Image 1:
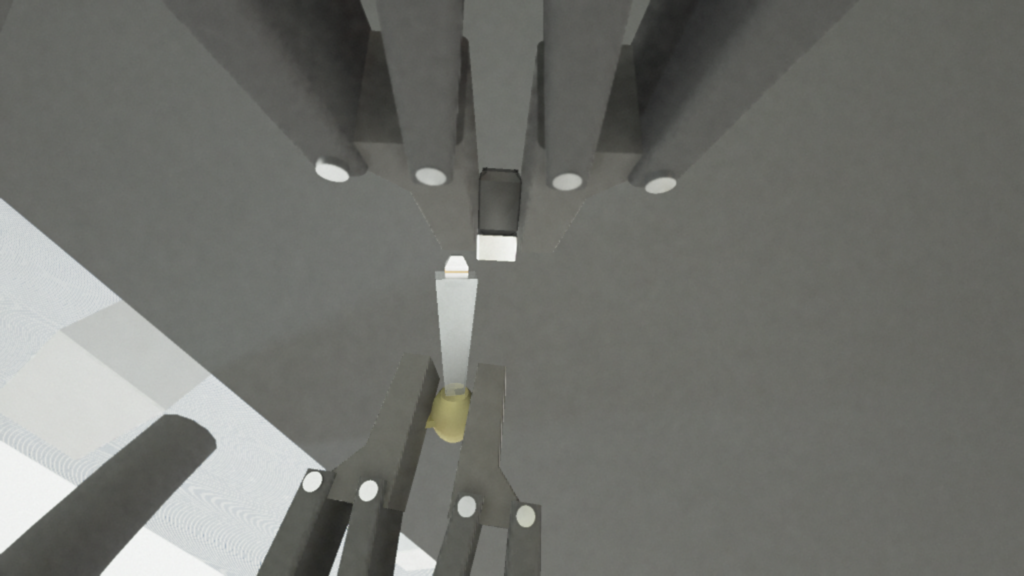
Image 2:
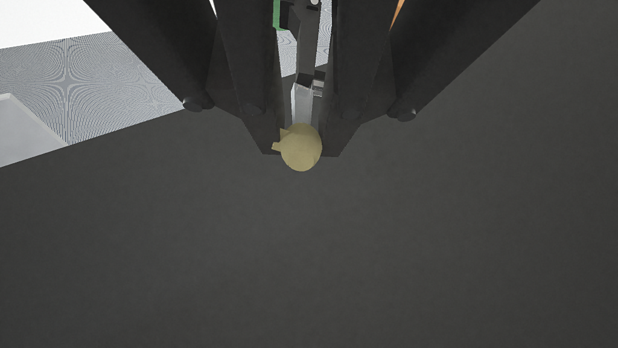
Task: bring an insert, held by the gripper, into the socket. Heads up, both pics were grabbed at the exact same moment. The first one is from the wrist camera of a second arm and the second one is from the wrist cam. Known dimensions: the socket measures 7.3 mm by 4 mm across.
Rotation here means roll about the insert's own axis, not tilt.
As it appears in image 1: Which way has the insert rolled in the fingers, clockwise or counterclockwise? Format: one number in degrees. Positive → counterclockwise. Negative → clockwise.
19

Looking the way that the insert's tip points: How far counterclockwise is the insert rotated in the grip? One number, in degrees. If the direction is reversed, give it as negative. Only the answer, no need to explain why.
-19

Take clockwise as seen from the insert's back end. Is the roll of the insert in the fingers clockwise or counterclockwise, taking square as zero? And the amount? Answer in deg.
19° clockwise
